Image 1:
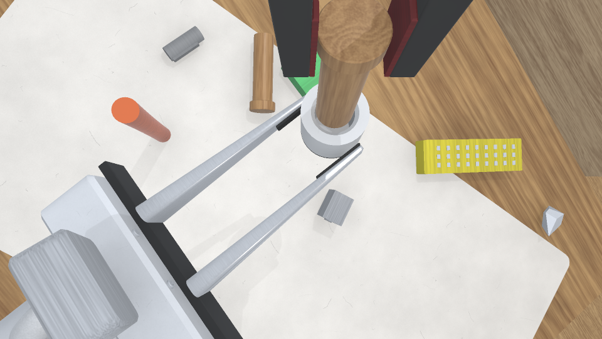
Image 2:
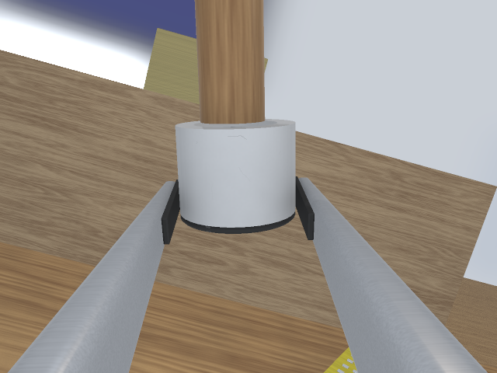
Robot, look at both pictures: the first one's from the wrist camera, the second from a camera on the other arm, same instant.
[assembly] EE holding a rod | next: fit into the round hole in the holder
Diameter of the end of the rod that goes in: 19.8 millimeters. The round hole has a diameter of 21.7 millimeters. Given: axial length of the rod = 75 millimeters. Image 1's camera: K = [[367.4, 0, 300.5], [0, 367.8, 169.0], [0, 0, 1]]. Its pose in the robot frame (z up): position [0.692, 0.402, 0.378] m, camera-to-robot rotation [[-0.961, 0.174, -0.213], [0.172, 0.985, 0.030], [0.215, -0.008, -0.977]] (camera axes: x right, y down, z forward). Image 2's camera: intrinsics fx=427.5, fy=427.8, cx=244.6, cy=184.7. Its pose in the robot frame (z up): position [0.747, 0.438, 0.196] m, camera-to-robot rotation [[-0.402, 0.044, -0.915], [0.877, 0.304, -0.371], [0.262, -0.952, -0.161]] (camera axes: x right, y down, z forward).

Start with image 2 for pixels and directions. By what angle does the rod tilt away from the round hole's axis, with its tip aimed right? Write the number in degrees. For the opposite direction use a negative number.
0
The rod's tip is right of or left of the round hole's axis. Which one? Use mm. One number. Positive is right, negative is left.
-1
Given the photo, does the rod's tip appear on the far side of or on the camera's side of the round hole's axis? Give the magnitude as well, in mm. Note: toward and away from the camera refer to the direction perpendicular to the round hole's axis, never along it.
0 mm
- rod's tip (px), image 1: (334, 110)
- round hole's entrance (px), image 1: (335, 112)
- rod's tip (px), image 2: (232, 121)
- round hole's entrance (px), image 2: (235, 123)
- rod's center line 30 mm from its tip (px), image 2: (229, 17)
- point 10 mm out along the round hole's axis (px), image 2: (234, 89)
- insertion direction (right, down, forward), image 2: [0.02, 0.97, 0.23]
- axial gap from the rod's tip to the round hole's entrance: 1 mm
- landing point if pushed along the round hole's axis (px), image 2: (232, 123)
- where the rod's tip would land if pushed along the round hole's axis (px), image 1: (334, 110)
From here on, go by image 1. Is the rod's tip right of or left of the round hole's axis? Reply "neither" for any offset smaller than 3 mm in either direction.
neither
